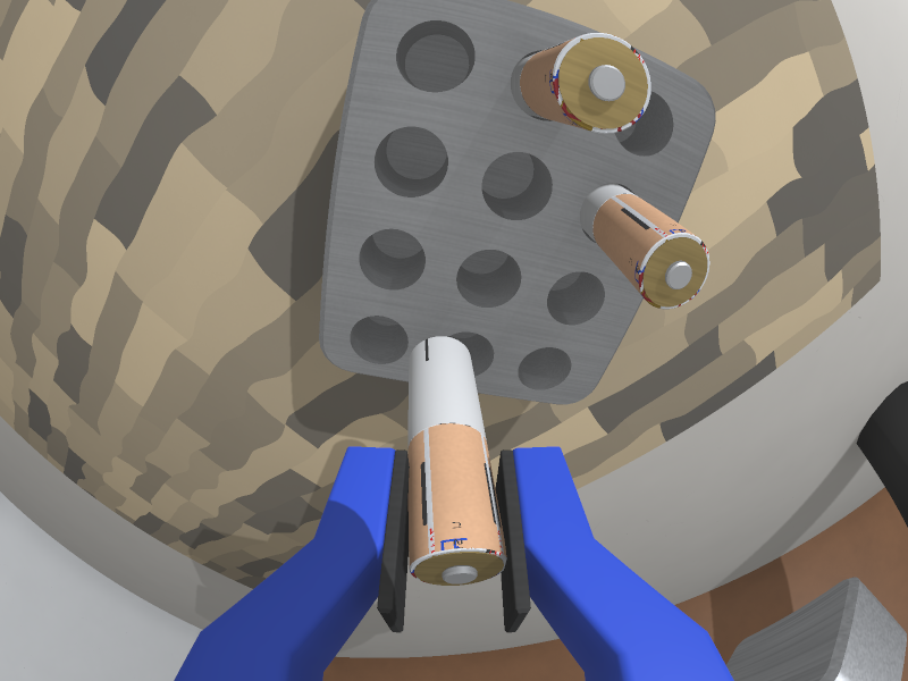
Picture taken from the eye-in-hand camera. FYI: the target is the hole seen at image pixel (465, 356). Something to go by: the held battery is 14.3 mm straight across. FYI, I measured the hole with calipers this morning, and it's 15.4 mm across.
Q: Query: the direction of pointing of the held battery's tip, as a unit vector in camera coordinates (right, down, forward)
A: [-0.08, -0.56, 0.82]
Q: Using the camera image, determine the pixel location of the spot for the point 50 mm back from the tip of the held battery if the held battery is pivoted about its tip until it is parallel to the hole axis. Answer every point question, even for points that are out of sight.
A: (440, 572)
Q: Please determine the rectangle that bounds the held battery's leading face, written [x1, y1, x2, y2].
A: [409, 335, 470, 384]
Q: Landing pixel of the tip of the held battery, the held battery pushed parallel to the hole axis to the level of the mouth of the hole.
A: (440, 333)
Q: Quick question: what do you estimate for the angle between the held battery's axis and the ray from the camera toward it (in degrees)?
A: 37°
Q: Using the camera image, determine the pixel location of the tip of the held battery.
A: (440, 361)
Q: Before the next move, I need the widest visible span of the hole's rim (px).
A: 58 px
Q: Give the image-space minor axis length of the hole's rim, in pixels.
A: 46 px
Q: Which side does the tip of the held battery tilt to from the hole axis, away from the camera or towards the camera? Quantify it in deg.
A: away, 1°
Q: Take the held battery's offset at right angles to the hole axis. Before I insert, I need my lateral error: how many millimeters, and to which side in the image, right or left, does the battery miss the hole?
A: 6 mm, left
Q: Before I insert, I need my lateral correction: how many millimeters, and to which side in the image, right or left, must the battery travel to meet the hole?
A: 6 mm, right
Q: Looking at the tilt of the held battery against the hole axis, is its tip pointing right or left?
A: left
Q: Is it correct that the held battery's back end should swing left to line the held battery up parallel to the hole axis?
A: yes
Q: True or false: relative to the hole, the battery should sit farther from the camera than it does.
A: True
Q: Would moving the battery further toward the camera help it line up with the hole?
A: No
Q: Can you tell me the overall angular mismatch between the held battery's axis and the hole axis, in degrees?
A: 3°
